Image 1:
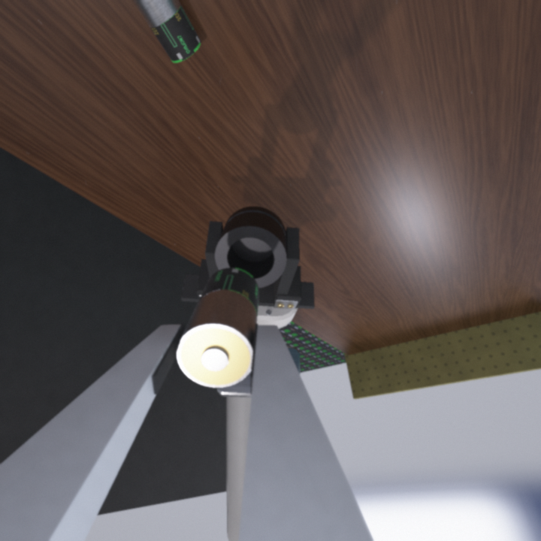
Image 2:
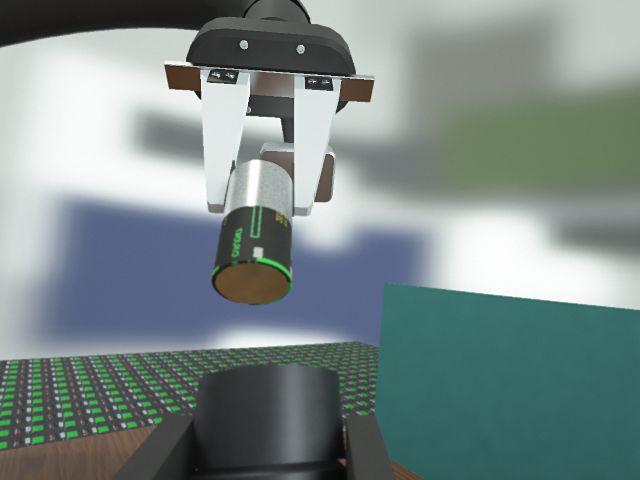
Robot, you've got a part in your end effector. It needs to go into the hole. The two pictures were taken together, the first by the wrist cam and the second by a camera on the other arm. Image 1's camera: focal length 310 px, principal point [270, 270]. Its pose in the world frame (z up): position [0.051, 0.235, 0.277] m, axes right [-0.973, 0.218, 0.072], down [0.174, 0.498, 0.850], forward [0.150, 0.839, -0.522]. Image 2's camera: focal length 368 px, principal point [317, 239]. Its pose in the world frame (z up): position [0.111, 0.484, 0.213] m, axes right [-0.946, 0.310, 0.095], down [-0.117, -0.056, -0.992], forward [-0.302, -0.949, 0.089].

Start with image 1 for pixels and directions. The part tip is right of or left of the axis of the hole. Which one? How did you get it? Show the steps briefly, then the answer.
Tip at [232, 292], hole at [250, 259]
Gap along the axis ≈ 29.6 mm
Pushed straight in, it lands at [239, 261]
Its miss has a component of 10.2 px left
Scale that way ≈ 1.78 px/mm
Offset = 10.2 / 1.78 = 5.7 mm
Answer: Left

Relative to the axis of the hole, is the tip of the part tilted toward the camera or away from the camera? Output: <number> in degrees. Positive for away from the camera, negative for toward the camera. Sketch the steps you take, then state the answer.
If it were straight, the part would be seen about 37° from end-on
It's seen about 27° from end-on
Its tail end leans 37 - 27 = 10° toward the camera, so its tip points away from the camera
Answer: 10

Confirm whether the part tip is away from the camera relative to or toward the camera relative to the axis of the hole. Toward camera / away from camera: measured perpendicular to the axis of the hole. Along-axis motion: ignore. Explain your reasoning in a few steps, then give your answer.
Image 1: tip at [232, 292], hole at [250, 259]
Image 2: tip at [252, 285], hole at [270, 380]
Let g be the gap along the axis, d the offset away from image 1's camera, and s the offset to the right in image 1
s ≈ -5.7 mm
In image 1 it looks 17.2 mm out along the axis: 0.51 g + 0.86 d + 0.03 s = 17.2
In image 2 it looks 29.4 mm out along the axis: 0.98 g + 0.17 d + 0.04 s = 29.4
Solving: g = 29.8 mm, d = 2.5 mm
Answer: Away
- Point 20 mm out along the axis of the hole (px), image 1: [247, 278]
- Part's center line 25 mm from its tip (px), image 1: [225, 319]
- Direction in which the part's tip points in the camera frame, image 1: [0.00, -0.37, 0.93]
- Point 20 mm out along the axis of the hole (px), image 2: [270, 314]
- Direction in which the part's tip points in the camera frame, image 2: [0.04, 0.75, -0.66]
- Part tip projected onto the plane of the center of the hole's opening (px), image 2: [248, 380]

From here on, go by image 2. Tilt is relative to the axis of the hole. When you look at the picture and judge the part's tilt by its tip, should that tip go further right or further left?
The tip should go further right.

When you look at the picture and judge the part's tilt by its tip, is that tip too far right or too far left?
The tip is too far left.
